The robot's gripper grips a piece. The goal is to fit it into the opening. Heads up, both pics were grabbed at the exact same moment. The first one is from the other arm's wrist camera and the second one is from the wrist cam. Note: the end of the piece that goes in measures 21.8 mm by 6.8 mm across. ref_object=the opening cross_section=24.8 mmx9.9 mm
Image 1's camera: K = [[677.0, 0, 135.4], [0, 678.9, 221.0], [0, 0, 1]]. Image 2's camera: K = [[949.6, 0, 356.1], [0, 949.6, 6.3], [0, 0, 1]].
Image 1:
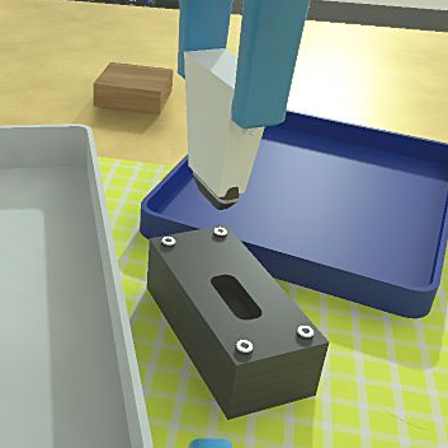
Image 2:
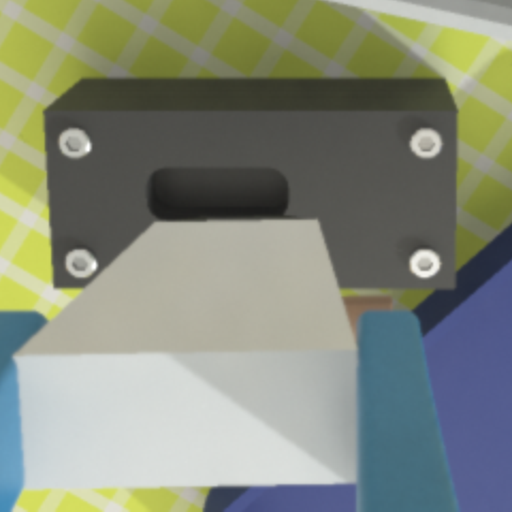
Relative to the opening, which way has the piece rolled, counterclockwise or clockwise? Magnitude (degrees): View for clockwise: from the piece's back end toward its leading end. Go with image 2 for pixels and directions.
counterclockwise, 1.2°
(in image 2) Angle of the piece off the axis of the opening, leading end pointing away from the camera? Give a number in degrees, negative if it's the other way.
0.0
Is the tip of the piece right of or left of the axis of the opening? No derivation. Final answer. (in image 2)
right
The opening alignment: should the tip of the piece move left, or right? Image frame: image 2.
left
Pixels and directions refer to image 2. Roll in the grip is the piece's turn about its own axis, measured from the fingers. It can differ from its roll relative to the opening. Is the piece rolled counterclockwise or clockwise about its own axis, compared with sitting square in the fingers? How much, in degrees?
counterclockwise, 1.2°
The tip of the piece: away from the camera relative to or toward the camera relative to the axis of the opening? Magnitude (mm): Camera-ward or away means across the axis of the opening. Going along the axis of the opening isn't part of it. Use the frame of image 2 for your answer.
toward, 10.4 mm
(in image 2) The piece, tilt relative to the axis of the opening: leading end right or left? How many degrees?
0.0°
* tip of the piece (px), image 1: (213, 197)
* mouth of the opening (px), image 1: (235, 296)
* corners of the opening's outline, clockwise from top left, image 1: (206, 277), (231, 272), (266, 316), (239, 322)
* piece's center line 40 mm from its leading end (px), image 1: (227, 77)
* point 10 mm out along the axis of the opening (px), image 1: (239, 272)
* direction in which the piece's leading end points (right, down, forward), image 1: [-0.04, 0.84, 0.53]
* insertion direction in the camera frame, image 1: [-0.04, 0.84, 0.53]
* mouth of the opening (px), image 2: (217, 194)
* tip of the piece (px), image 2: (243, 232)
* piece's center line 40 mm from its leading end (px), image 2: (194, 400)
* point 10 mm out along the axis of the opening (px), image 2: (208, 216)
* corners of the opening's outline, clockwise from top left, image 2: (145, 167), (288, 167), (289, 221), (147, 221)
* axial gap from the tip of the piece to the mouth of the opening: 35.1 mm
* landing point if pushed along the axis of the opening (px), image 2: (267, 151)
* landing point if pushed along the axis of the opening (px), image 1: (203, 285)
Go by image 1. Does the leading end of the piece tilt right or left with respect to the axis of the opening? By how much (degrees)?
0.0°
